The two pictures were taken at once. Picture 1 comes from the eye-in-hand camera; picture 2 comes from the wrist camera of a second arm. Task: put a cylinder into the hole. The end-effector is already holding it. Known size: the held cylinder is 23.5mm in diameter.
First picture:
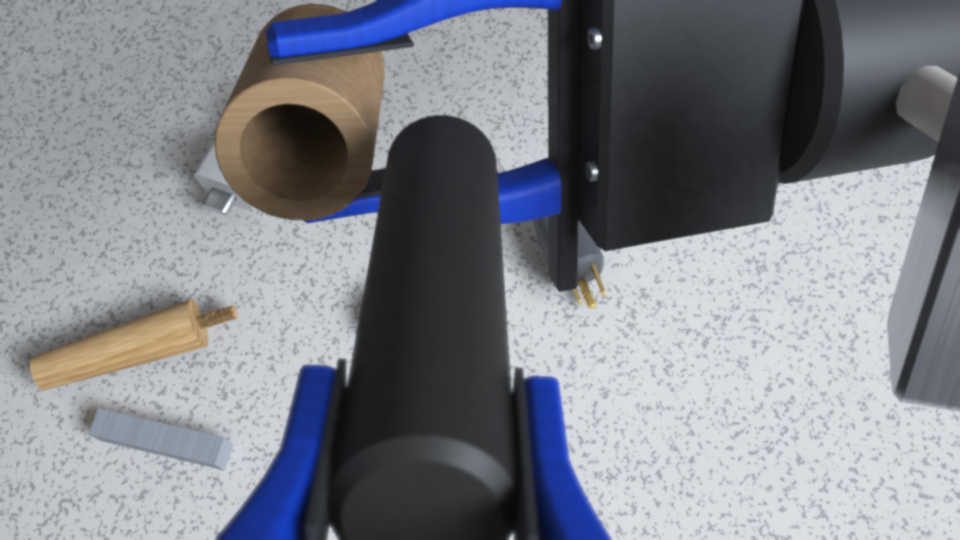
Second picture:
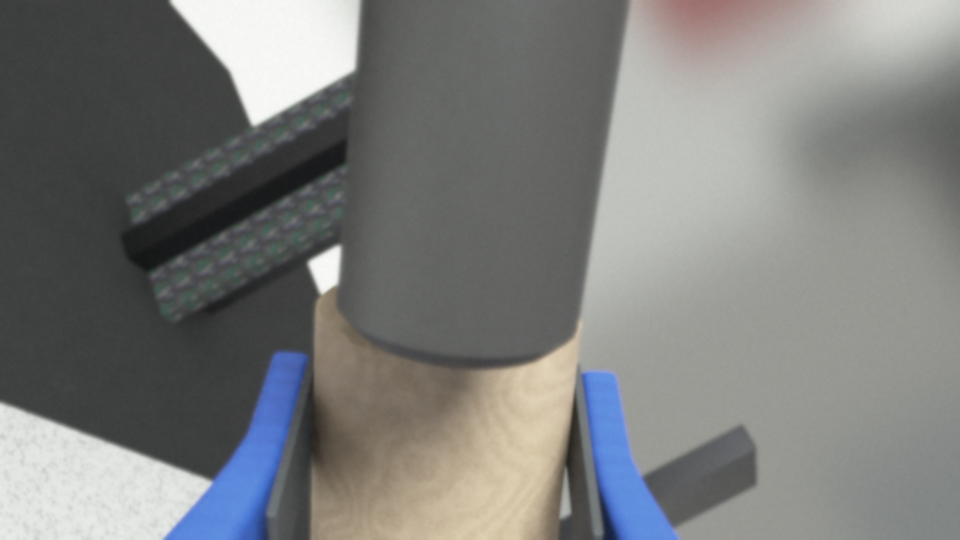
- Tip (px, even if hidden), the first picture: (442, 162)
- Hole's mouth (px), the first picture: (294, 153)
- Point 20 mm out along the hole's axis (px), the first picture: (281, 196)
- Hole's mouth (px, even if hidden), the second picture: (449, 307)
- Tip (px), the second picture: (455, 329)
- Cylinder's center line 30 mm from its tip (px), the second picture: (493, 12)
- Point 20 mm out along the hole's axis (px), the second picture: (458, 159)
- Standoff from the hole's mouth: 9.9 mm
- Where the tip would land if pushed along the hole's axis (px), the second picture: (449, 421)
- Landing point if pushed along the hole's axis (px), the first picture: (442, 142)
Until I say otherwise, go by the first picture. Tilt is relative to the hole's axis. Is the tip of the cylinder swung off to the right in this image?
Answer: Yes.
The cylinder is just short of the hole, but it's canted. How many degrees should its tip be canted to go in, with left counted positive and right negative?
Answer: +2°
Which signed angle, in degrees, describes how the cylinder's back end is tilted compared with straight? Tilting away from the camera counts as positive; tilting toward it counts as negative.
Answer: -3°
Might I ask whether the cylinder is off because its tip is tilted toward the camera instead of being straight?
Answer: No
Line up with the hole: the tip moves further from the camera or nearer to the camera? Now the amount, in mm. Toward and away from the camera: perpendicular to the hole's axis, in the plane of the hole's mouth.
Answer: Further, 8.5 mm
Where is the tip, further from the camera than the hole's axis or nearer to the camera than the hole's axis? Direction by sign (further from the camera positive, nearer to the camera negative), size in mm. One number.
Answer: -8.5
